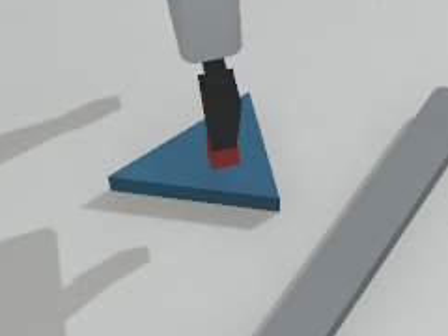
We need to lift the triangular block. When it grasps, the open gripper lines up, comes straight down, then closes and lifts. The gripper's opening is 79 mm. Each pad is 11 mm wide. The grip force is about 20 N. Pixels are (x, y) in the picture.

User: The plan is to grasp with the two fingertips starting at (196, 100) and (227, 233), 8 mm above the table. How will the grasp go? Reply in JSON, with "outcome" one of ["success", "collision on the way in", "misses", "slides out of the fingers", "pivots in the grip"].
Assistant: {"outcome": "success"}
